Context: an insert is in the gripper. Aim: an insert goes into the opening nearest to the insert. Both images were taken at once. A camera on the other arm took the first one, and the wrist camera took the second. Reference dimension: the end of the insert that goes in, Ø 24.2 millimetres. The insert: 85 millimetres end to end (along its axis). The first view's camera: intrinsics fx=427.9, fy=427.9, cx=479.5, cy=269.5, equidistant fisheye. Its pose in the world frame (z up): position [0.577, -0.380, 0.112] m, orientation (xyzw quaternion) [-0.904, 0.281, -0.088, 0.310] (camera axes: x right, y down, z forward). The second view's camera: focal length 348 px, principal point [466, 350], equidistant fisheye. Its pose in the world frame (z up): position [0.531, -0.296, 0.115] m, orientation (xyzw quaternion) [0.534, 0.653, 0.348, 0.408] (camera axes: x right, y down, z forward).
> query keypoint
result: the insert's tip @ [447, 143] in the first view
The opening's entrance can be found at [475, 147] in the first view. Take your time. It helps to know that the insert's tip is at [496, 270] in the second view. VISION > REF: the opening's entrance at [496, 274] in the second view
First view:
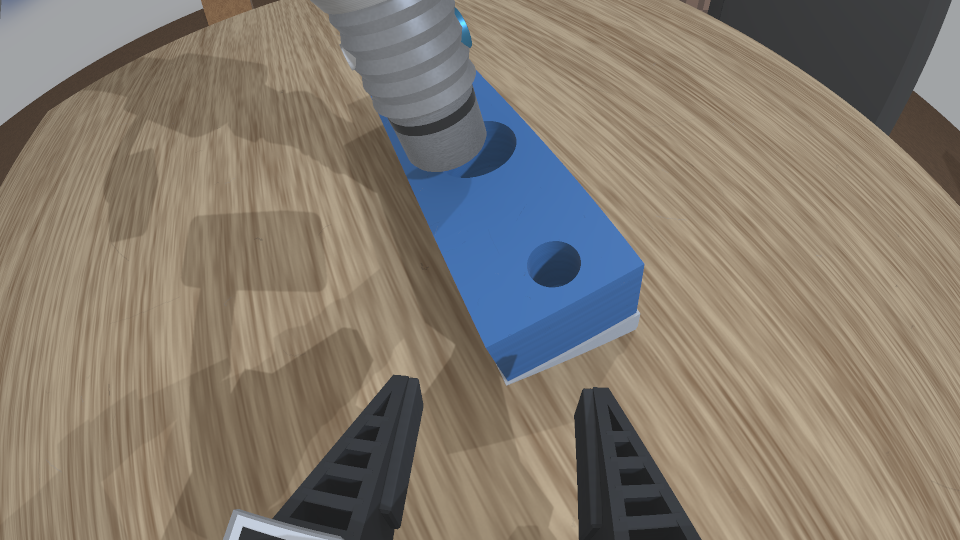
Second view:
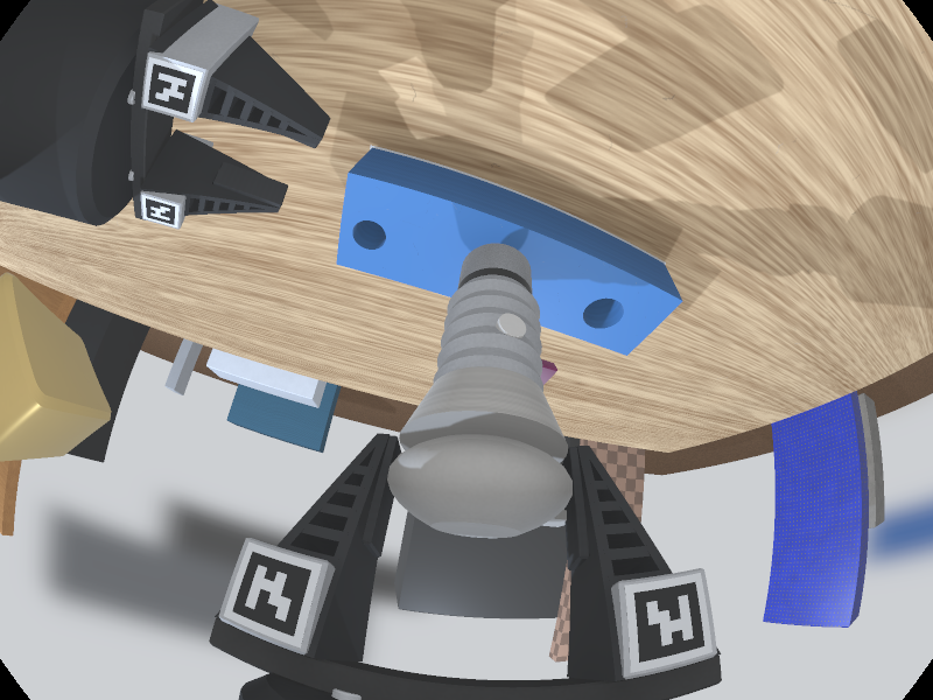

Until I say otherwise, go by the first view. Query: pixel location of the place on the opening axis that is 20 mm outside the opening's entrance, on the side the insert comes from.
[457, 97]
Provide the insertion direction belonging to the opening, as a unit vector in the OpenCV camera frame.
[0.24, 0.51, 0.82]
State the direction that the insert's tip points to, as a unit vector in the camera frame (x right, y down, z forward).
[0.23, 0.50, 0.83]
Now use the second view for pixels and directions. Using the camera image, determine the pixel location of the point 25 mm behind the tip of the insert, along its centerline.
[493, 321]
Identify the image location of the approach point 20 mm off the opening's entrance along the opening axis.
[495, 310]
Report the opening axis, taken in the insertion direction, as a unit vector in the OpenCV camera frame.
[0.08, -0.77, 0.63]
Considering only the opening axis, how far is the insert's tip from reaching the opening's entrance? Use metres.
0.0088 m
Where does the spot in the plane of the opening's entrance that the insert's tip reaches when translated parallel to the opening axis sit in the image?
[496, 256]
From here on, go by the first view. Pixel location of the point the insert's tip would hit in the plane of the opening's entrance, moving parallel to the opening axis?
[455, 164]
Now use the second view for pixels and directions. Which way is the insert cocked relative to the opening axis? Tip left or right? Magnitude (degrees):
1 degree right
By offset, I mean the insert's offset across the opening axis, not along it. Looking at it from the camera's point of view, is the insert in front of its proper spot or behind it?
front
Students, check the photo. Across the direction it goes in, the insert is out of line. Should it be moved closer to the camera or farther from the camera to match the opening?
Farther
